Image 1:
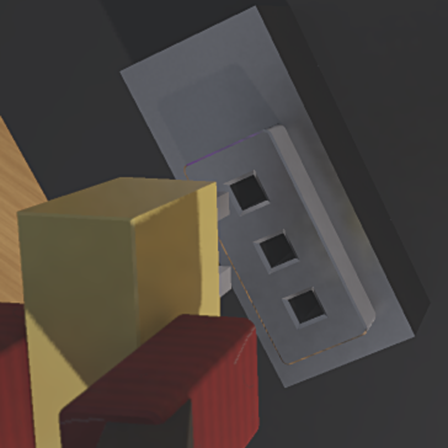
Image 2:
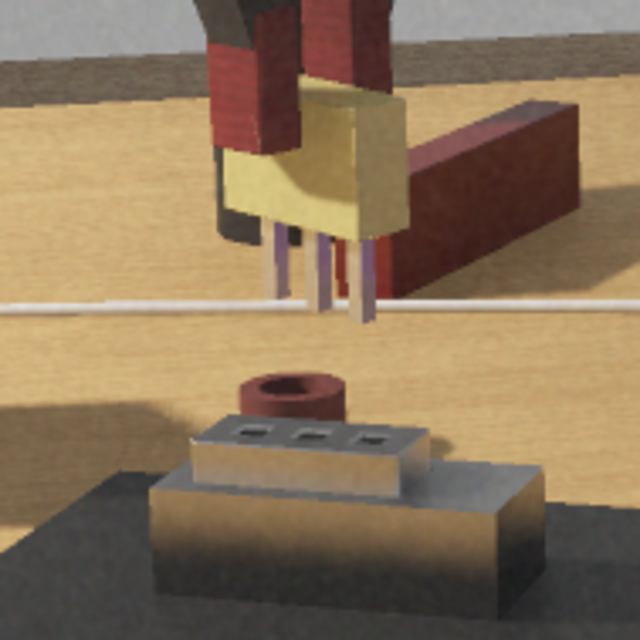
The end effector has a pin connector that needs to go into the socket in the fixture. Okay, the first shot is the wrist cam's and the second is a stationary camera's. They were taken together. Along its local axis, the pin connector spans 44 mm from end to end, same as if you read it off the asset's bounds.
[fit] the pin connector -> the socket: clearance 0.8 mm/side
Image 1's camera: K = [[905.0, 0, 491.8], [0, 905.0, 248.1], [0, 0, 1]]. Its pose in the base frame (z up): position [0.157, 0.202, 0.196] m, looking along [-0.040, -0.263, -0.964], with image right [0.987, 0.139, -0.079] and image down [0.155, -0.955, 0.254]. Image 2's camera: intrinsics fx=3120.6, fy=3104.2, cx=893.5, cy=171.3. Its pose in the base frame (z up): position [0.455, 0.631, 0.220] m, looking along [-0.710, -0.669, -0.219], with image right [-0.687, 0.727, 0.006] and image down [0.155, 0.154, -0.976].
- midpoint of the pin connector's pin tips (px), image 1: [219, 276]
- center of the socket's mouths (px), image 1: [276, 251]
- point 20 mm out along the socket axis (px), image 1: [238, 282]
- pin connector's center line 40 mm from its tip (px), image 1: [99, 365]
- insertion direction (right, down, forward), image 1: [0.08, -0.25, 0.96]
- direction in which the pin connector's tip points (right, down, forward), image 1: [0.06, -0.23, 0.97]
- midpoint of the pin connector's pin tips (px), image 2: [319, 308]
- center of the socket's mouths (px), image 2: [310, 434]
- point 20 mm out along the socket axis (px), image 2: [307, 335]
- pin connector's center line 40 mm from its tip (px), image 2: [312, 106]
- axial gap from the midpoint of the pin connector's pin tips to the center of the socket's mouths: 26 mm
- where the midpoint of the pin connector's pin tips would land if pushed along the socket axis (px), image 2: [324, 435]
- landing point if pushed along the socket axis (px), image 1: [270, 238]
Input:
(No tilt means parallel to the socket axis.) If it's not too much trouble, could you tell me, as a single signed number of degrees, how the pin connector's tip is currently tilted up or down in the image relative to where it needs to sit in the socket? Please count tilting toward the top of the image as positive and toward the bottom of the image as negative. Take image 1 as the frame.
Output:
-2°
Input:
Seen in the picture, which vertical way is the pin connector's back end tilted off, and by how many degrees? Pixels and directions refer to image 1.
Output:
Up, 2°
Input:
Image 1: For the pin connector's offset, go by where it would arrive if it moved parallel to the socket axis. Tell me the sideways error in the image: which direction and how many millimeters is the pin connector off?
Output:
Left, 1 mm
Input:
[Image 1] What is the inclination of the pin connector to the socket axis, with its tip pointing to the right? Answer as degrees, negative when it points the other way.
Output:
-1
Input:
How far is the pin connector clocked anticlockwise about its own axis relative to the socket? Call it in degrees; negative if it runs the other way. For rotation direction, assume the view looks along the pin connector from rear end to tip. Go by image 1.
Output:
-26
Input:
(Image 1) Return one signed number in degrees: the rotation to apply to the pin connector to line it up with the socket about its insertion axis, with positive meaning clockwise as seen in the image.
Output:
-26
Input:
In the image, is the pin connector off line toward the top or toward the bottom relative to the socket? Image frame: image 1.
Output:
Toward the top
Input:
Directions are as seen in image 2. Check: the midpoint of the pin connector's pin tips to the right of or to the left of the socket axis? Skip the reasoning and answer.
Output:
right
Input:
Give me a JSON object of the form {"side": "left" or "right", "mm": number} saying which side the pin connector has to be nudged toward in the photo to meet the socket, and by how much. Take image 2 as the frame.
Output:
{"side": "left", "mm": 2}
